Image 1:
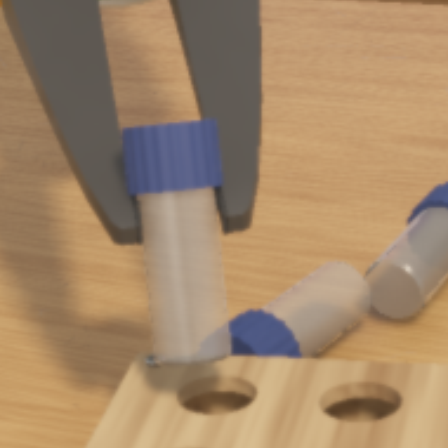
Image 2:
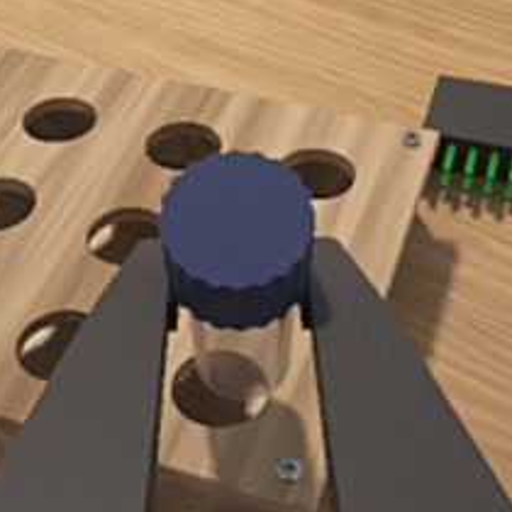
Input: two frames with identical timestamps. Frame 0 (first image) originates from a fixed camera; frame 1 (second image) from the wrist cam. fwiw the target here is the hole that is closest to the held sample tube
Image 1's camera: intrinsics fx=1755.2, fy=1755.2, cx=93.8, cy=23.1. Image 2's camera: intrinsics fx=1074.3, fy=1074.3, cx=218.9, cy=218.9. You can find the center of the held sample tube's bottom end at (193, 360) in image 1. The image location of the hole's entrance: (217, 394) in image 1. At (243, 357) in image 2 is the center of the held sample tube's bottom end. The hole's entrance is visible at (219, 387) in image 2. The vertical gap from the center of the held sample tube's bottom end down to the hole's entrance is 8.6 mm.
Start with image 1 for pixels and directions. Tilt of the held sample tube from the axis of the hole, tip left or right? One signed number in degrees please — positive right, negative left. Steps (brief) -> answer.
Tip at (193, 360)
50 mm back along its center line: (168, 125)
If it were straight, that would be at (172, 138)
The difference has a component of 2.3 px left
At about 4.79 px/mm, that's 2.3 / 4.79 = 0.5 mm
Its tail end leans asin(0.5 / 50) = 1° that way, so its tip points right
So: 1

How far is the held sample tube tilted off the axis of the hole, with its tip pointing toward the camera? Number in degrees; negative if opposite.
19

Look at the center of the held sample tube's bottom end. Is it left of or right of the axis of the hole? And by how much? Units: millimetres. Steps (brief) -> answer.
Tip at (193, 360), hole at (217, 394)
Gap along the axis ≈ 8.6 mm
Pushed straight in, it lands at (196, 396)
Its miss has a component of 20.3 px left
Scale that way ≈ 4.69 px/mm
Offset = 20.3 / 4.69 = 4.3 mm
So: left, 4.3 mm

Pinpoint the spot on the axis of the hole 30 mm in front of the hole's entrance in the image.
(205, 265)

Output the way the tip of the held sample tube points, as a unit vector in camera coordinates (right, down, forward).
[0.10, 0.99, -0.05]

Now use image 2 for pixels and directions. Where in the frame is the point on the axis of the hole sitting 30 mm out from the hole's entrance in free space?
(214, 268)

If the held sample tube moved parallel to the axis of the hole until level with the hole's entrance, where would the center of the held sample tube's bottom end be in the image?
(243, 388)

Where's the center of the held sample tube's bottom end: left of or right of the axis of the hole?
right

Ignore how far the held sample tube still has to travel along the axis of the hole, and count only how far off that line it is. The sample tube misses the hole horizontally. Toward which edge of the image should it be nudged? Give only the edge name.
left
